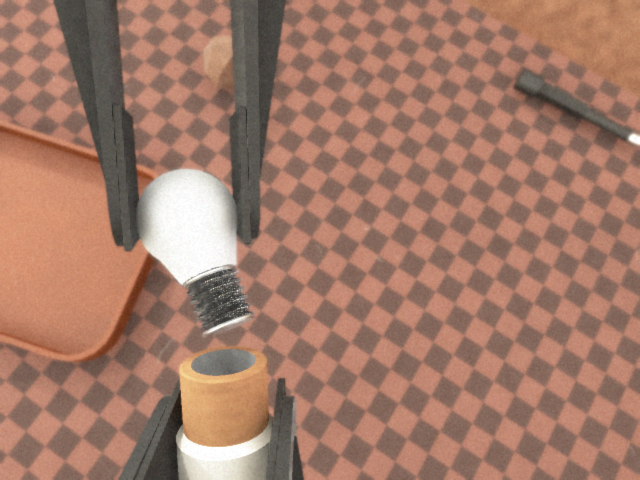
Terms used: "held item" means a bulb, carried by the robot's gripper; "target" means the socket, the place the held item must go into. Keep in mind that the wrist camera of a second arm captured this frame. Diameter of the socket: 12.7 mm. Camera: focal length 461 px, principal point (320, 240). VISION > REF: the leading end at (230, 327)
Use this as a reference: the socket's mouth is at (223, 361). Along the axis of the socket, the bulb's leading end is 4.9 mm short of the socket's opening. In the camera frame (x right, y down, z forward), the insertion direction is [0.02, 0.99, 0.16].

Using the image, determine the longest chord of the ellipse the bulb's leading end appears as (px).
57 px
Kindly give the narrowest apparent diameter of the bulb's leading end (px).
4 px
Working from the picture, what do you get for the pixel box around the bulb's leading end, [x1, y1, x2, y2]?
[203, 316, 255, 338]
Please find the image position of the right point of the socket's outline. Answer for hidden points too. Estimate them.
(255, 358)
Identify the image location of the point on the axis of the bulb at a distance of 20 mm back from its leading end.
(196, 241)
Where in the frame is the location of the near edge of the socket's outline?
(224, 375)
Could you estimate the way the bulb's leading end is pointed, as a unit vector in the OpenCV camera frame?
[0.39, 0.90, -0.18]
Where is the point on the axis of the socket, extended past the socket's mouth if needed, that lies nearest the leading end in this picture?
(222, 337)
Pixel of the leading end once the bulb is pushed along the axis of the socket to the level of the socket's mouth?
(231, 349)
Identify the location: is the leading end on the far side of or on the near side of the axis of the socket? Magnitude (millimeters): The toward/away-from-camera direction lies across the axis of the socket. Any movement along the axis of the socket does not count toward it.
Far side, 5.7 mm
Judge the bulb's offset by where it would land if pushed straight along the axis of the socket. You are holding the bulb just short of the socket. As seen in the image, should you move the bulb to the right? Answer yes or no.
No
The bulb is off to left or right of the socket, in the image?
Right
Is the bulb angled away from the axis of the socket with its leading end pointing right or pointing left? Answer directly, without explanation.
Right
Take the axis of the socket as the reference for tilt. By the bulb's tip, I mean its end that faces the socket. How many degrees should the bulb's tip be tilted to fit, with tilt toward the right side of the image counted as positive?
-17.8°
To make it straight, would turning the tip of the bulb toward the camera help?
No
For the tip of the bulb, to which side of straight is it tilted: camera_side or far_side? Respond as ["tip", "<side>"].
["tip", "camera_side"]
